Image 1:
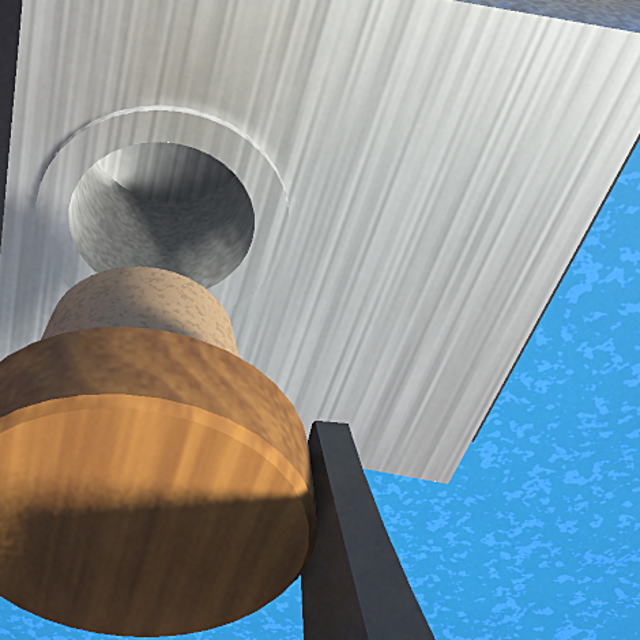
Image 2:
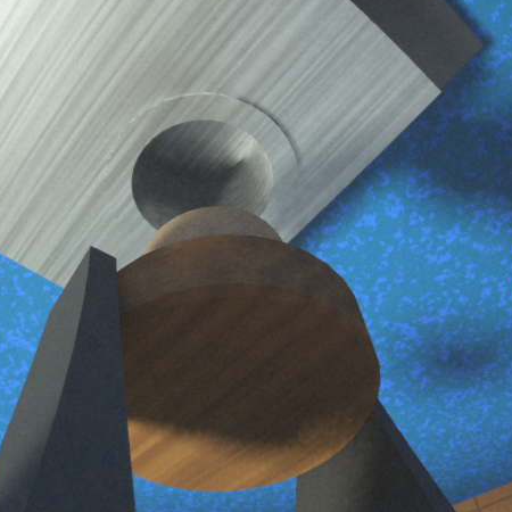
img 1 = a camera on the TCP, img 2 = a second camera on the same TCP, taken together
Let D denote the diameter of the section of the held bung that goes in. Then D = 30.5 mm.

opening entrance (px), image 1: (160, 224)
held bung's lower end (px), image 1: (140, 339)
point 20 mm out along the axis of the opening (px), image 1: (152, 298)
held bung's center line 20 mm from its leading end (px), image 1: (131, 449)
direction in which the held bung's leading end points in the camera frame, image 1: [0.08, -0.58, 0.81]
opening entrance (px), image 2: (202, 185)
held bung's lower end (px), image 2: (215, 270)
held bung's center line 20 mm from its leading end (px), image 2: (222, 348)
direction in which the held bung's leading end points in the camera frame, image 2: [0.01, -0.60, 0.80]
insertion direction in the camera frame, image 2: [-0.01, -0.62, 0.78]
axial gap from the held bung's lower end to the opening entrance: 29.6 mm
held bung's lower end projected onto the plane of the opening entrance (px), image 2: (206, 187)
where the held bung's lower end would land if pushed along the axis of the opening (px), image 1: (154, 223)
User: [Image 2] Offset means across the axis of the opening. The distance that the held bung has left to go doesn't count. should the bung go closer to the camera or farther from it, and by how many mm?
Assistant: closer to the camera, 0.6 mm
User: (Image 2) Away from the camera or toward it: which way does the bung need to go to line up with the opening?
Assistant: toward
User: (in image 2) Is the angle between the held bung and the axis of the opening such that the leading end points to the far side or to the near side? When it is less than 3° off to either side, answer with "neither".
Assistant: neither
